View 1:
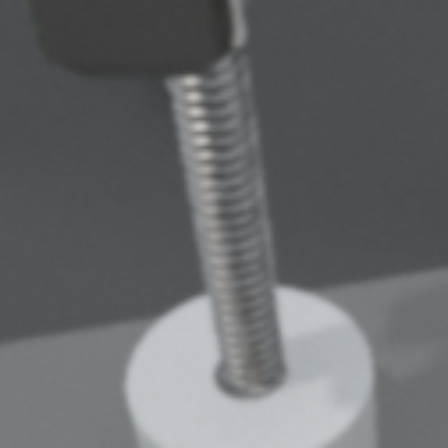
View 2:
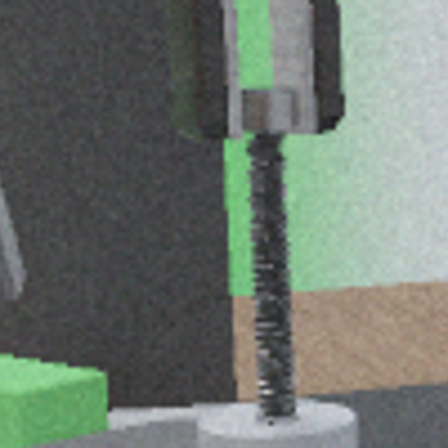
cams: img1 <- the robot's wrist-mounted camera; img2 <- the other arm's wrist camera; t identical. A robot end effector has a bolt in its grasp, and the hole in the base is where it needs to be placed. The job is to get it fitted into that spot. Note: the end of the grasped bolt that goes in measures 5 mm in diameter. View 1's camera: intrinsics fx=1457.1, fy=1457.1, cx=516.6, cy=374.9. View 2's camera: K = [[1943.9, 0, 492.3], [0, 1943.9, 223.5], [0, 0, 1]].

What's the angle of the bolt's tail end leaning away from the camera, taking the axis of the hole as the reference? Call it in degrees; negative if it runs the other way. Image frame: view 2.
0.1

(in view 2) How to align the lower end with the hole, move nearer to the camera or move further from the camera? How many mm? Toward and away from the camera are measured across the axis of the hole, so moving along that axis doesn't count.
0 mm
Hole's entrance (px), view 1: (250, 372)
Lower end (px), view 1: (254, 371)
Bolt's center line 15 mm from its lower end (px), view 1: (232, 228)
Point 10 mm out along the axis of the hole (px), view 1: (236, 280)
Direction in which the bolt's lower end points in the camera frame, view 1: [-0.03, 0.66, 0.75]
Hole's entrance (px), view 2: (277, 418)
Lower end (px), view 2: (277, 418)
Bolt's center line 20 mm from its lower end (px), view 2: (270, 252)
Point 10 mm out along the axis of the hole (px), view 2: (273, 336)
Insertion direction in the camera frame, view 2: [0.03, 0.99, 0.13]
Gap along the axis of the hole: 0 mm
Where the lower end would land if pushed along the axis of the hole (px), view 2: (277, 419)
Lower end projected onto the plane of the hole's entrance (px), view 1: (254, 373)
